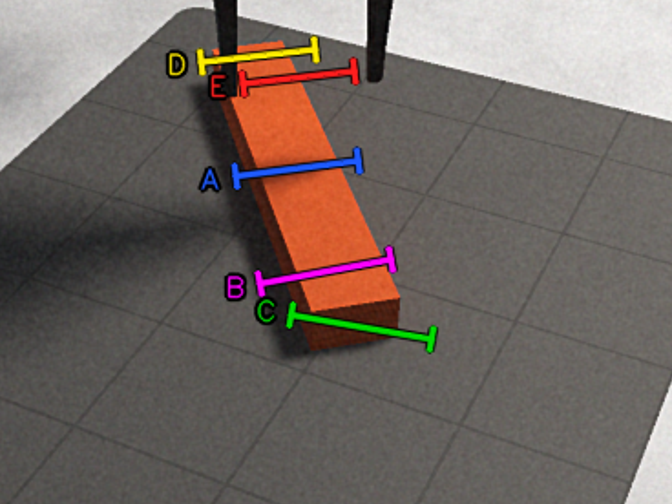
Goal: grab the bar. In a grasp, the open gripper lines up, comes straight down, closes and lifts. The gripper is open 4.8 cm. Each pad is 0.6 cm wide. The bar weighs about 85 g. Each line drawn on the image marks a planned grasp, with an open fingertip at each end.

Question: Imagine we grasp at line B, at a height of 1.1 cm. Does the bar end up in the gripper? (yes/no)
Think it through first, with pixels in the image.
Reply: Open fingertips: (259, 283) and (390, 259)
Way in: clear.
The fingers overlap it by 0.7 cm from their tips.
Width at the pads: 3.0 cm
Once gripped, the pads press on it about 5° from head-on.
Weight: about 85 g
Center of mass: (294, 177), 6.0 cm horizontally from the middle of where it's gripped
The pads can hold that.
Answer: yes
